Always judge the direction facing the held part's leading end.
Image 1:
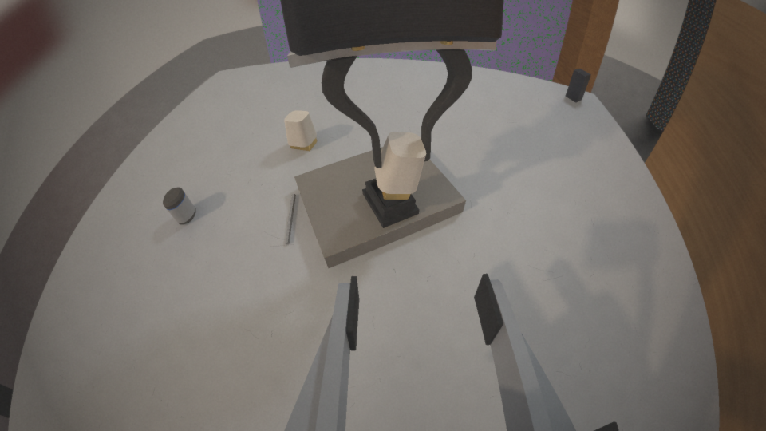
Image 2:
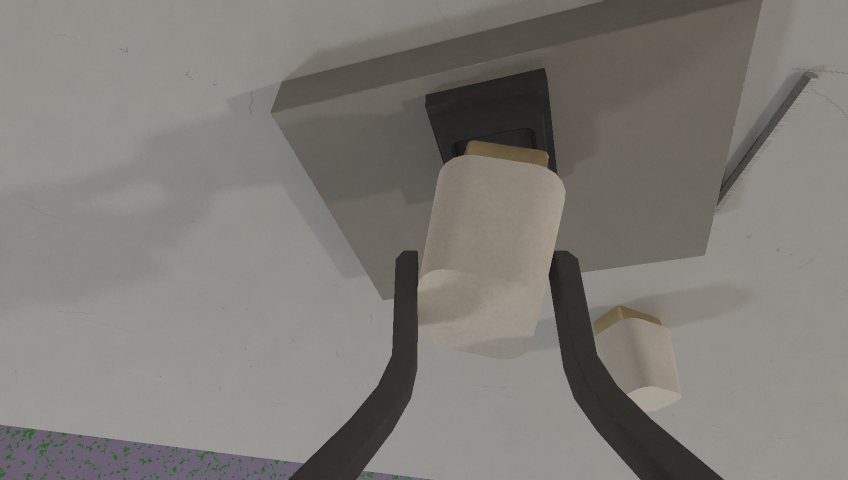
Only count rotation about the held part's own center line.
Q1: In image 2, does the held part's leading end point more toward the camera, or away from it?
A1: Away
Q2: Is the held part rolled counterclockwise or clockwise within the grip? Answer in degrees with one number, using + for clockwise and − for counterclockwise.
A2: -1
